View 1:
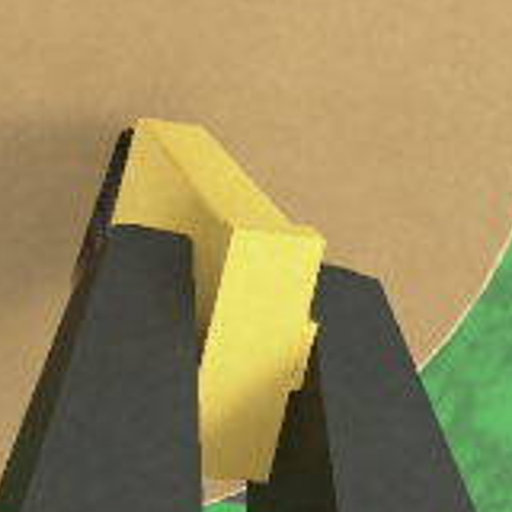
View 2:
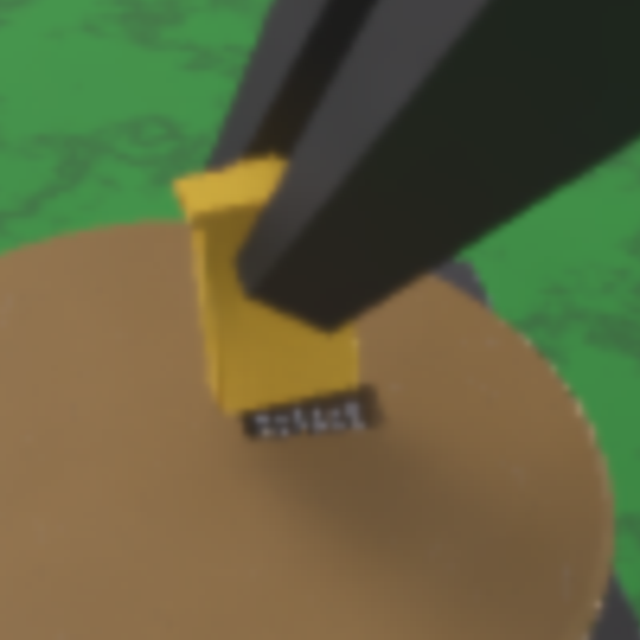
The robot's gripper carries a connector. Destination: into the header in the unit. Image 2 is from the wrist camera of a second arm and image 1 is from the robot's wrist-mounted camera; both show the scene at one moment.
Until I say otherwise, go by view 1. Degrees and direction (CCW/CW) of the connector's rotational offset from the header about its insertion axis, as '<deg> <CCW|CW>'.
3 CCW
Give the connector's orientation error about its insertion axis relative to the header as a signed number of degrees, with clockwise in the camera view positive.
-3°
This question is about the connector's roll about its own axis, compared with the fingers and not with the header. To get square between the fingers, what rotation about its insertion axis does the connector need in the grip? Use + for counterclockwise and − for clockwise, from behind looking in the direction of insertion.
-2°
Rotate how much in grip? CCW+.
-2°
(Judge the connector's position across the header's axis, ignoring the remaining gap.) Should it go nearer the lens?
No
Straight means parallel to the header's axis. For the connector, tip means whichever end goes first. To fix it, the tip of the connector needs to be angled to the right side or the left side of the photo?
It needs to be angled to the right side.
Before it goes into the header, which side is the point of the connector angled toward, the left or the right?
It's angled toward the left.
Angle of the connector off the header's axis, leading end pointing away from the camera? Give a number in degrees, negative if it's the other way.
0
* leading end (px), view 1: (150, 207)
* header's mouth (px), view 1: (131, 218)
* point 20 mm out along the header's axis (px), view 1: (161, 352)
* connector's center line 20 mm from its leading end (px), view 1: (229, 324)
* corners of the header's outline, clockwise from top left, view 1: (122, 126), (197, 145), (141, 310), (65, 292)
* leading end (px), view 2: (284, 385)
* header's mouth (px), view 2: (310, 410)
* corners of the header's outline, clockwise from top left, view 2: (233, 395), (372, 381), (388, 425), (246, 441)
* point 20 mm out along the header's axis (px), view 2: (324, 263)
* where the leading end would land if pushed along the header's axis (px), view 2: (282, 412)
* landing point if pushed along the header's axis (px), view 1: (144, 185)
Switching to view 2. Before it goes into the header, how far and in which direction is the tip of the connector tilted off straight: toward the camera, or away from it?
6° toward the camera
